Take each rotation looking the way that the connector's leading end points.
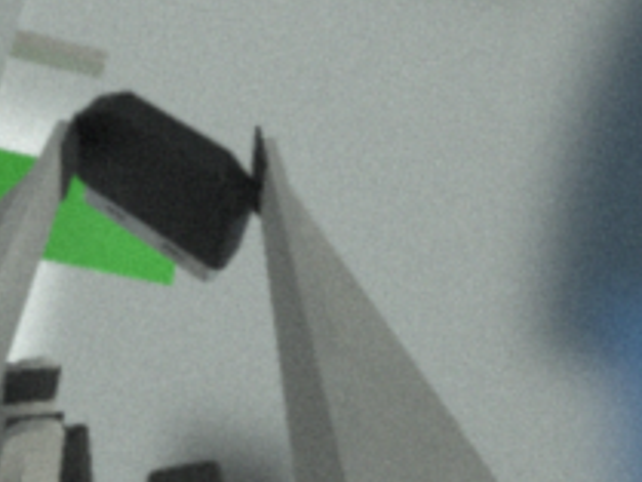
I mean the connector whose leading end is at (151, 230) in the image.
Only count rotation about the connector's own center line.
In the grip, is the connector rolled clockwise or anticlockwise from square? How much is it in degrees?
clockwise, 31°
